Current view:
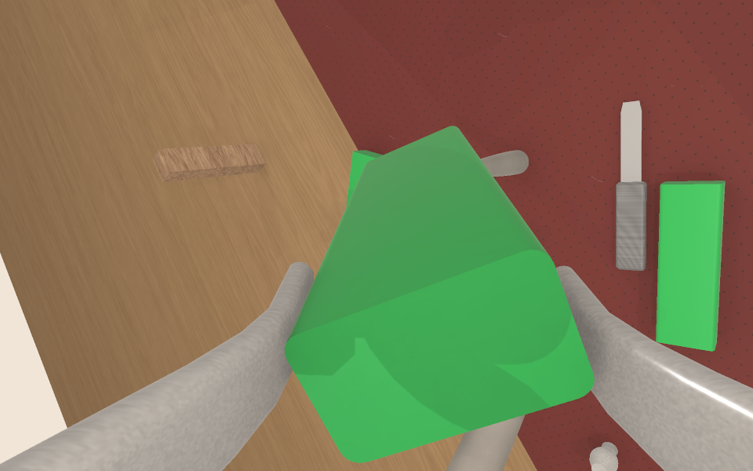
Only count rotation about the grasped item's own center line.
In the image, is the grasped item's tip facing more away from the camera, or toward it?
away
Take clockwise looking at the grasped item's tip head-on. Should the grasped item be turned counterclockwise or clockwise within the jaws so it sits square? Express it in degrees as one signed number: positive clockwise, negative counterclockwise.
-24.2
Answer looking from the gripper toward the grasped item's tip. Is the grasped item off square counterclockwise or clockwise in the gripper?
counterclockwise
